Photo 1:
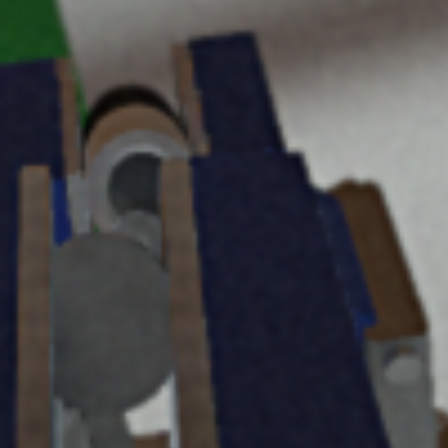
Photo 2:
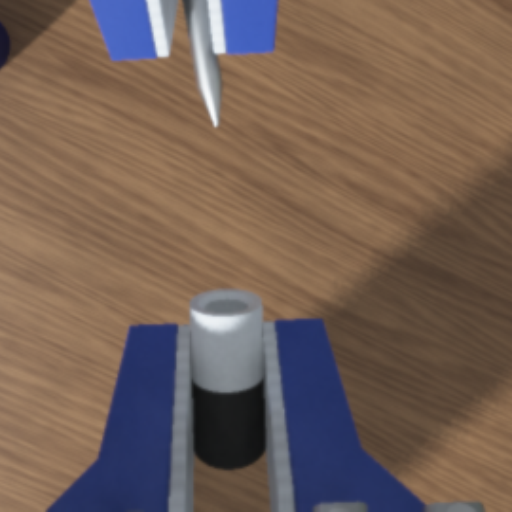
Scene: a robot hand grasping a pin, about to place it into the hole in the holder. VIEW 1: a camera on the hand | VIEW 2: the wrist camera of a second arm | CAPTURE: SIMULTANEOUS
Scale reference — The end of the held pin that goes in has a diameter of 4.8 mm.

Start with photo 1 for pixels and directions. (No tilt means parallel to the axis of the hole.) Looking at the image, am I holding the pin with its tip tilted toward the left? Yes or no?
No
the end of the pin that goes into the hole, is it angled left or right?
right
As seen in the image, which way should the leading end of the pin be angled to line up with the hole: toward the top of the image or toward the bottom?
top
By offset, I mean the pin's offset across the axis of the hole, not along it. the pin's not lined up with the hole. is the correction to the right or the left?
to the right
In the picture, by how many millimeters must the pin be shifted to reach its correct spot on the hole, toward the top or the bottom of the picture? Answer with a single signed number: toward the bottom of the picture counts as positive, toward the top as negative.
+5.1 mm
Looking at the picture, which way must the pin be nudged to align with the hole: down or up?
Down
